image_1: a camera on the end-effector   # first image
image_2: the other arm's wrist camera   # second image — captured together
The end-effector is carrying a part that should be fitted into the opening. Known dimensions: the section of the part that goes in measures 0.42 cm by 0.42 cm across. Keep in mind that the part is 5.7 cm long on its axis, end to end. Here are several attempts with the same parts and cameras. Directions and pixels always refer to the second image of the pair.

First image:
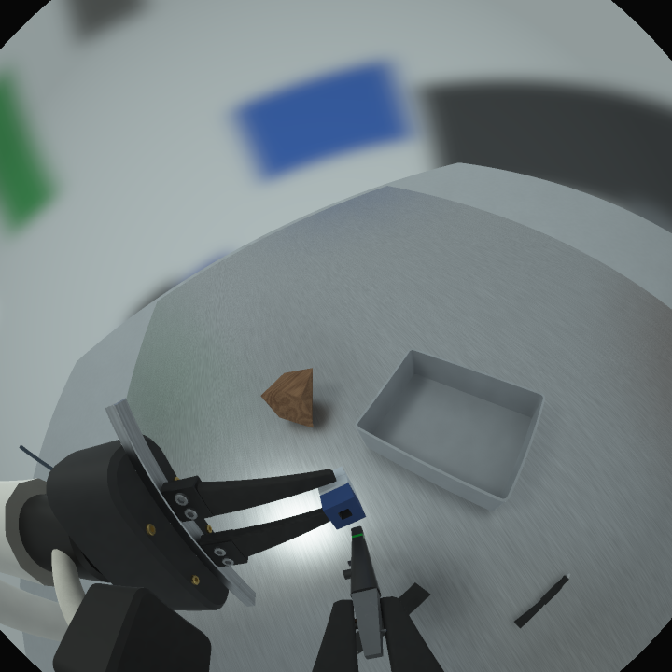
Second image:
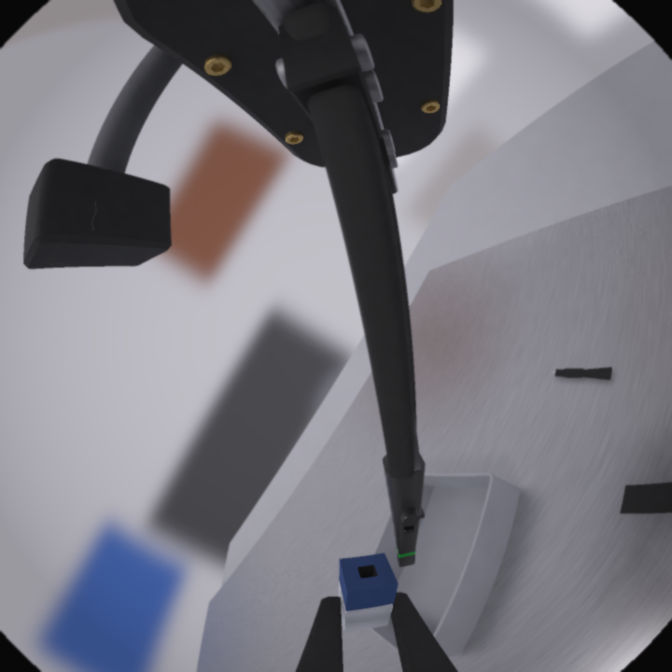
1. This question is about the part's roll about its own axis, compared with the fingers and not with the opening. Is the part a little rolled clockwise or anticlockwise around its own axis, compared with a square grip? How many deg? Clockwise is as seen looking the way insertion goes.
17 deg anticlockwise
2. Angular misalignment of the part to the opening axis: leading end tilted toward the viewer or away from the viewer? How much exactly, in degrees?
9 deg away
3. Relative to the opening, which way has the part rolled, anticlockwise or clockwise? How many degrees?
8 deg clockwise
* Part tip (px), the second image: (405, 561)
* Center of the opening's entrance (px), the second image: (367, 571)

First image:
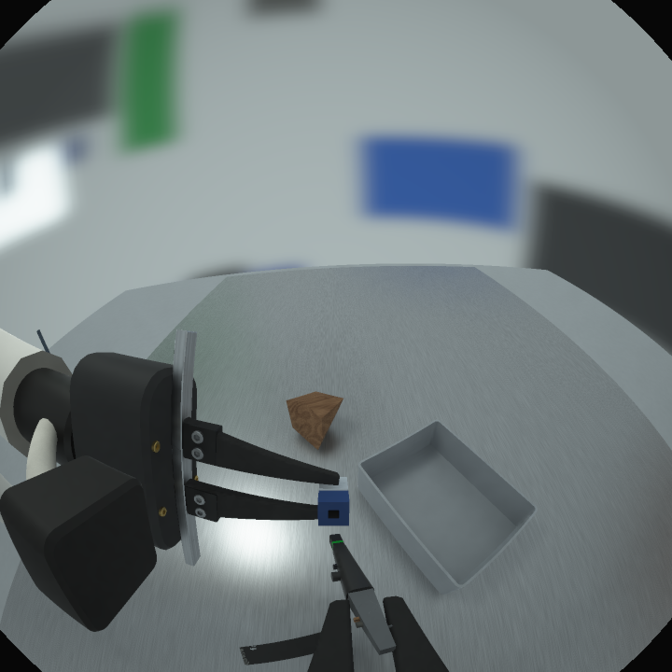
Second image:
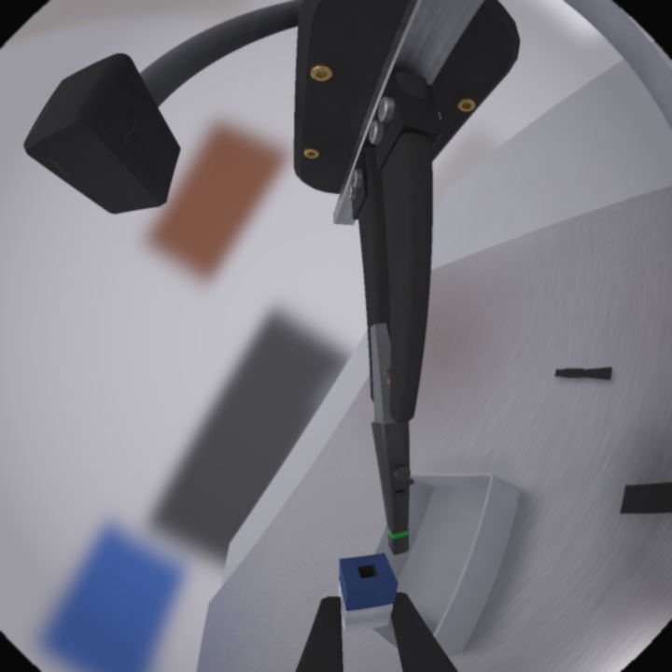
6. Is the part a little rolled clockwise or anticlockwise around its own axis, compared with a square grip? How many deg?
0 deg
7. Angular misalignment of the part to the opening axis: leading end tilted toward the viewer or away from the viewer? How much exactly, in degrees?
10 deg toward
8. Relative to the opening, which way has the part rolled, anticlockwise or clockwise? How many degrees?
0 deg
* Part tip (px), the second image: (398, 550)
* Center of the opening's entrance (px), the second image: (367, 571)

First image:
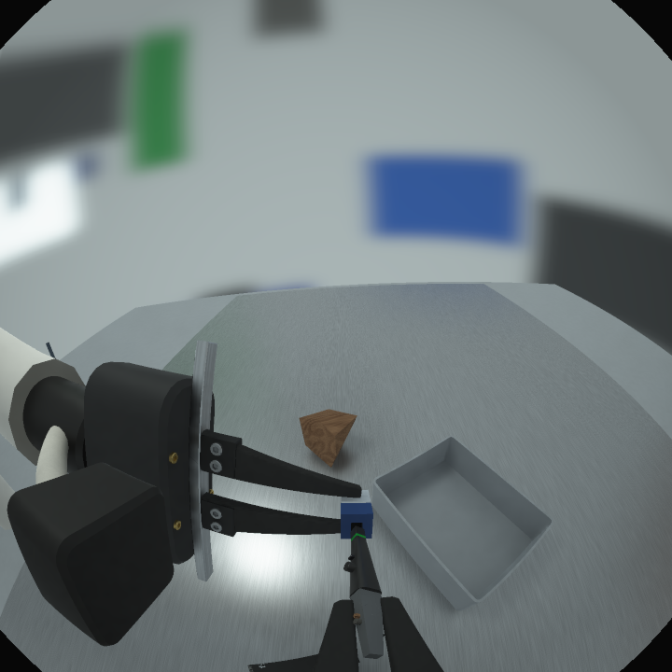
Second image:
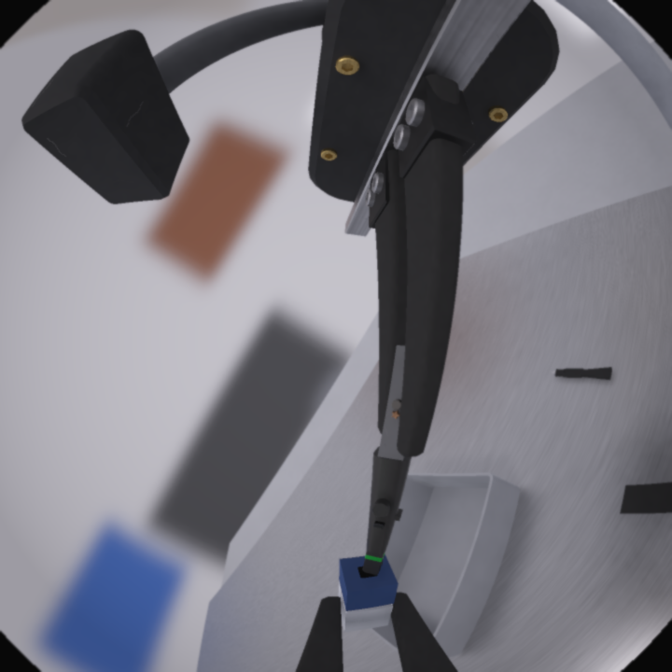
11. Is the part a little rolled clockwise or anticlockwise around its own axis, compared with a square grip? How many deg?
30 deg clockwise
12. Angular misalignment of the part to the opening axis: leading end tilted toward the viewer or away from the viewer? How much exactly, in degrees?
3 deg toward
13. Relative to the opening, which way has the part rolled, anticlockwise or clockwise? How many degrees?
30 deg clockwise
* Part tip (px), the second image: (371, 569)
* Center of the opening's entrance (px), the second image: (367, 571)

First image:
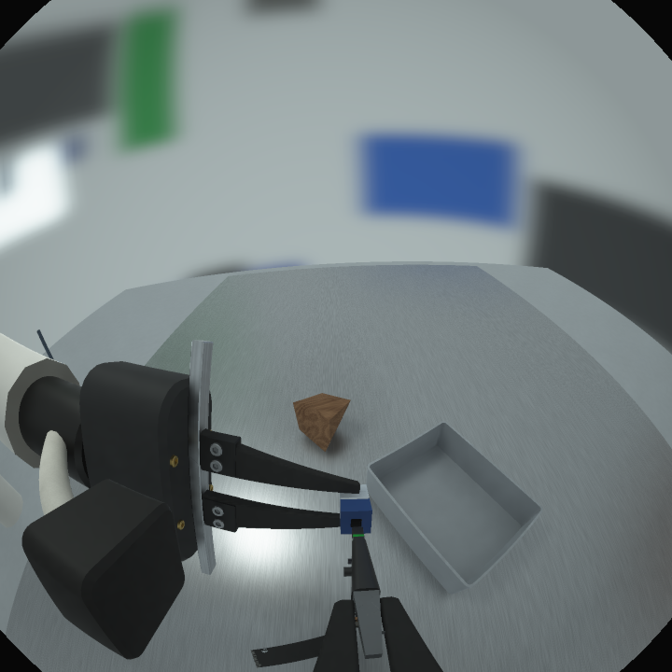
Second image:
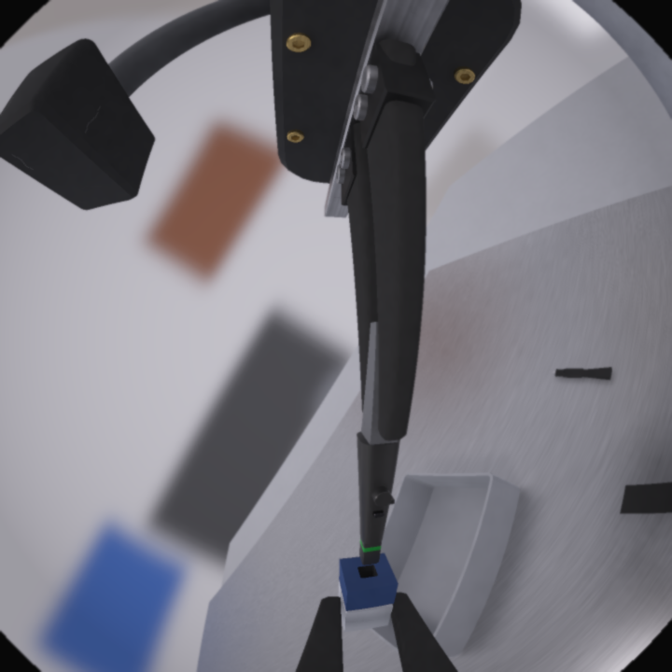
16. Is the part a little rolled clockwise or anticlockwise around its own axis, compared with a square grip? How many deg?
0 deg
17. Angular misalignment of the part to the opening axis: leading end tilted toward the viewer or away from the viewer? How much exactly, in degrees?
0 deg
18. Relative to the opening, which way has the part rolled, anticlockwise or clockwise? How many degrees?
0 deg
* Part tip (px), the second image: (368, 560)
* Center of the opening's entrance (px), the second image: (367, 571)
